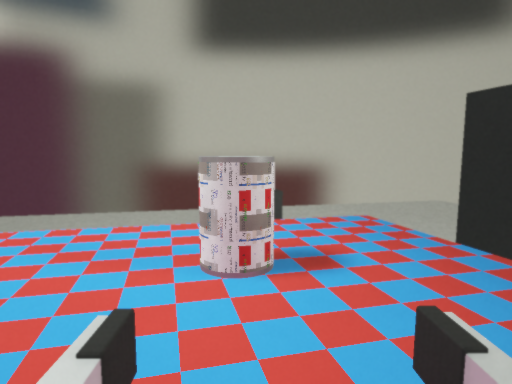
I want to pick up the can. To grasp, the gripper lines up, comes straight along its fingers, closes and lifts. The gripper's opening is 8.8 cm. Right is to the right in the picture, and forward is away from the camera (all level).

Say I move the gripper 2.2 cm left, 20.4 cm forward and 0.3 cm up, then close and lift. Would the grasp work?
No

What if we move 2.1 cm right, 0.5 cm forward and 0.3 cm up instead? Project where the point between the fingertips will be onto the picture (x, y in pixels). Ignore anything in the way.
(339, 323)

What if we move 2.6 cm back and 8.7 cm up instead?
(289, 16)

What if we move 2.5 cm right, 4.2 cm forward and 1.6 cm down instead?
(326, 321)

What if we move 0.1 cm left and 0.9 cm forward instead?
(272, 326)

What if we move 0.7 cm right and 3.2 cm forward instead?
(288, 296)

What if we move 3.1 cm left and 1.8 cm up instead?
(176, 283)

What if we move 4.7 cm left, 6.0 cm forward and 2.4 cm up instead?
(172, 223)
